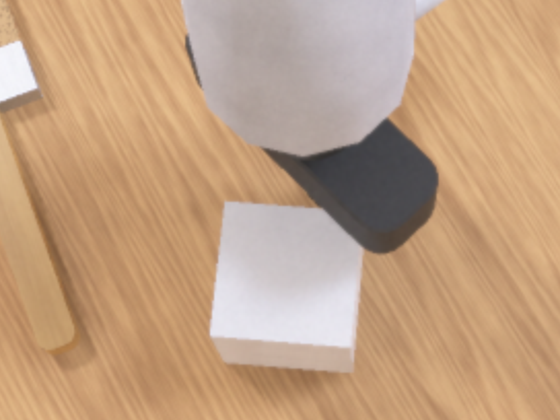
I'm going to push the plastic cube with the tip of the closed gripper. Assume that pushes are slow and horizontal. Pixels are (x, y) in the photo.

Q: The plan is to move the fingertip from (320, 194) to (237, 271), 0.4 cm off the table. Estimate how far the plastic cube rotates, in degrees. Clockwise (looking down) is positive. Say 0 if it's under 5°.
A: -29
